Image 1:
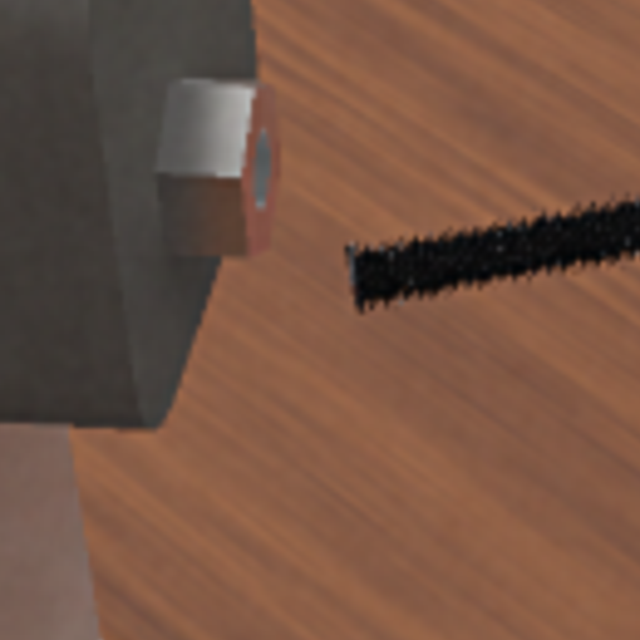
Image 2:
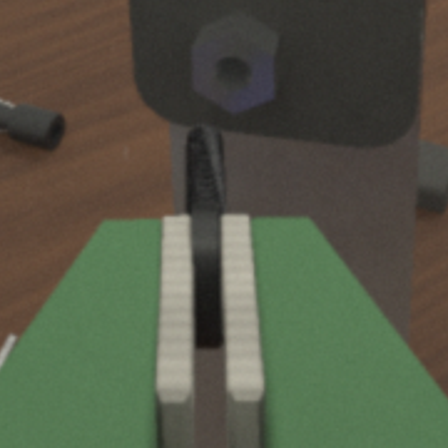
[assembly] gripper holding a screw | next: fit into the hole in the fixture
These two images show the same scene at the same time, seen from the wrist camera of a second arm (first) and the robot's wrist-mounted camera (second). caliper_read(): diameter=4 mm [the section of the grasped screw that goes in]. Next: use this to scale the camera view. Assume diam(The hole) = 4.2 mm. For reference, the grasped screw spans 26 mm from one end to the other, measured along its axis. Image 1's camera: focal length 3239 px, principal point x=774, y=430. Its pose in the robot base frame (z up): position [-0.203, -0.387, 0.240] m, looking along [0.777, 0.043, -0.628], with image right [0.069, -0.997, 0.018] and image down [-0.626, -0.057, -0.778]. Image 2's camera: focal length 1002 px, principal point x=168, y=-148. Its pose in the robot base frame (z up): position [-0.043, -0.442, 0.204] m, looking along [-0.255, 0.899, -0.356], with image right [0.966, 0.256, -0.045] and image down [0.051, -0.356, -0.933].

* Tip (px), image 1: x=351, y=279
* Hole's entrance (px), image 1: x=261, y=170
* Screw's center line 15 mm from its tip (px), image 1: x=627, y=229
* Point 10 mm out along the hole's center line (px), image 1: x=448, y=180
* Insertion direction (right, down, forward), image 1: [-1.00, -0.06, 0.04]
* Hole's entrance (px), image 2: x=232, y=73
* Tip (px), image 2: x=204, y=139
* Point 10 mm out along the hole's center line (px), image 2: x=212, y=129
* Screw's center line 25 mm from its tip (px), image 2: x=207, y=299
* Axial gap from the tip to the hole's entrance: 4.9 mm
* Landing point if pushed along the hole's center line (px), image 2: x=214, y=112
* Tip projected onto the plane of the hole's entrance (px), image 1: x=262, y=274
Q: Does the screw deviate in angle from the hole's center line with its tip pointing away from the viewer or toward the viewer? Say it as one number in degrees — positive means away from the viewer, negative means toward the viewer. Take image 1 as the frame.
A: -7
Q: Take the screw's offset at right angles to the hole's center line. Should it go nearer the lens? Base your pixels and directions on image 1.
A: Yes
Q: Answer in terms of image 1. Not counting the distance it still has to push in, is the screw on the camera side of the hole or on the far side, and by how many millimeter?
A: On the far side, 1.3 mm.
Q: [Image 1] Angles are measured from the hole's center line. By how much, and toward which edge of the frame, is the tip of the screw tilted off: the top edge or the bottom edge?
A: 13° toward the bottom edge
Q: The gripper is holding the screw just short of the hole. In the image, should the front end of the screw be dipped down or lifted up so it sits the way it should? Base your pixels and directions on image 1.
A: up
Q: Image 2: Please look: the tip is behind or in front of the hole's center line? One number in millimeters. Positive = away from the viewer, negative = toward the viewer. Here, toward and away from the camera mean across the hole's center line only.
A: 5.7
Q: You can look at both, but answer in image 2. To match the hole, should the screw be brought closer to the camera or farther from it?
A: Closer
